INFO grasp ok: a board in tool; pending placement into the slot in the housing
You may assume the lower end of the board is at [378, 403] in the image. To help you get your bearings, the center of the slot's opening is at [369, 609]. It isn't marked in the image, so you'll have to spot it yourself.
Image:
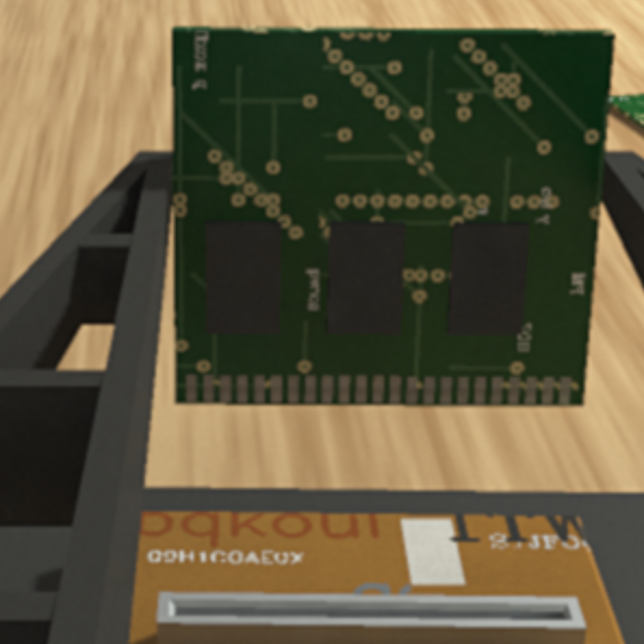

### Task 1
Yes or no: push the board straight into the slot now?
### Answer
Yes. It's lined up and straight, so guide it straight in.

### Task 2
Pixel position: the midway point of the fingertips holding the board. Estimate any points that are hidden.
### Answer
[385, 169]

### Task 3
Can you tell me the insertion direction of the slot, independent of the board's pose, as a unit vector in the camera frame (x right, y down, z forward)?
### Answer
[-0.01, 0.95, 0.32]

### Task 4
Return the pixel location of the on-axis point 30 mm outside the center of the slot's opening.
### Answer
[379, 396]

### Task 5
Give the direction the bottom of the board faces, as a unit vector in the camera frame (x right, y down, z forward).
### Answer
[-0.01, 0.95, 0.32]

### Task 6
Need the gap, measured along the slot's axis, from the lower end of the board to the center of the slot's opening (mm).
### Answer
28.9 mm

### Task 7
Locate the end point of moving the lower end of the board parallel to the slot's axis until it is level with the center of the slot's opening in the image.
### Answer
[369, 609]
